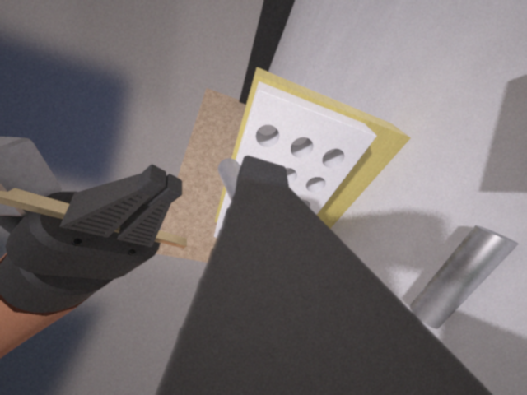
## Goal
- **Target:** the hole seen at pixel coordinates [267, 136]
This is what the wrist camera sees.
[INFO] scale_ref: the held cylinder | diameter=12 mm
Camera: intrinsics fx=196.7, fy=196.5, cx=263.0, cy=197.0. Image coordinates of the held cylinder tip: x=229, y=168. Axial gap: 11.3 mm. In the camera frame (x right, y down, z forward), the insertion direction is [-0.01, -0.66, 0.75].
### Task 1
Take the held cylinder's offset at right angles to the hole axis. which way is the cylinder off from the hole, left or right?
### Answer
left

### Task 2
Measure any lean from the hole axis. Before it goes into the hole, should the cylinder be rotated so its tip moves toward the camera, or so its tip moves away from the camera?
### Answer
It should be rotated so its tip moves toward the camera.

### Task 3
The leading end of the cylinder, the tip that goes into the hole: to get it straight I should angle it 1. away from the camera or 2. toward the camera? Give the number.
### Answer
2

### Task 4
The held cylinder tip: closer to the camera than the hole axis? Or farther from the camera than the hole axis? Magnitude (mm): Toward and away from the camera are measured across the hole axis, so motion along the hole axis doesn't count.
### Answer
Farther, 16.2 mm

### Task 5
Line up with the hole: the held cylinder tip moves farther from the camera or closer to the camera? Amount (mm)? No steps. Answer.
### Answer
Closer, 16.2 mm

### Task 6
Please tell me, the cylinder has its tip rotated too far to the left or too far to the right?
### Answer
Too far to the left.

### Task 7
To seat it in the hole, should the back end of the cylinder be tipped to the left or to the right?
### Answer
left

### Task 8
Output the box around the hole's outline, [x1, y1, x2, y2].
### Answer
[255, 124, 279, 147]

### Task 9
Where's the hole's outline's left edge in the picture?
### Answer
x=255, y=134

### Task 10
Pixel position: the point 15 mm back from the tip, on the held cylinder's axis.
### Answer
x=234, y=178

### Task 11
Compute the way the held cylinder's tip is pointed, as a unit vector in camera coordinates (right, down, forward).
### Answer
[-0.33, -0.44, 0.83]

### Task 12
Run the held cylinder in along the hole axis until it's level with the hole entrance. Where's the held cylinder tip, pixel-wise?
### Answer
x=231, y=158
